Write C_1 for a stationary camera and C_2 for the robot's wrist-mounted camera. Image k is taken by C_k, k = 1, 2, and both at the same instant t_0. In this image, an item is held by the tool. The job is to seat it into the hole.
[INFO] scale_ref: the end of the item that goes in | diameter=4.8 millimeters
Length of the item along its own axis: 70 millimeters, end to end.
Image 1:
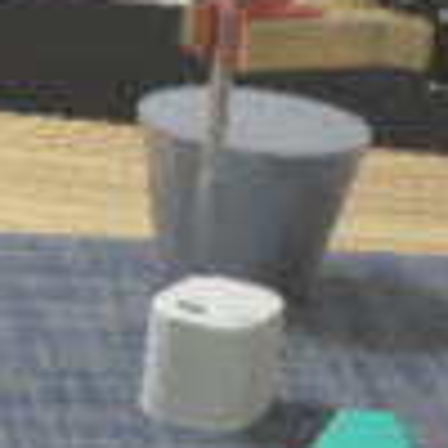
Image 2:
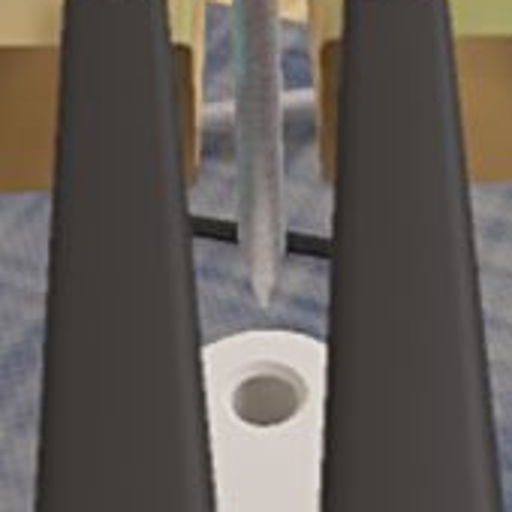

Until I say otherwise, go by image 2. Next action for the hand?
It's lined up and straight, so slide it straight in.
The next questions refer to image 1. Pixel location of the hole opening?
x=195, y=306
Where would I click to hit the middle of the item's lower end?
x=200, y=261
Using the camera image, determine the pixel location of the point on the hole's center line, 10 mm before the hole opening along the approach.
x=199, y=267
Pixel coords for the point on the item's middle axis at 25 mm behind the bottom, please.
x=212, y=163
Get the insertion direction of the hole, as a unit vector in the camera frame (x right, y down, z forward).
[-0.11, 0.95, 0.31]
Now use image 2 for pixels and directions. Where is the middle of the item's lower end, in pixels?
x=263, y=305
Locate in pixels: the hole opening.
x=264, y=392
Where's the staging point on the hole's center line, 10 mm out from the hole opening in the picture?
x=262, y=316
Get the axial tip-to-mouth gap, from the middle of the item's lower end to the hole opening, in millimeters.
11
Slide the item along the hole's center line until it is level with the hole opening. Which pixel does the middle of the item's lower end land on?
x=265, y=393
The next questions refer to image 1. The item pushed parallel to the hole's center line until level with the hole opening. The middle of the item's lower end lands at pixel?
x=195, y=306
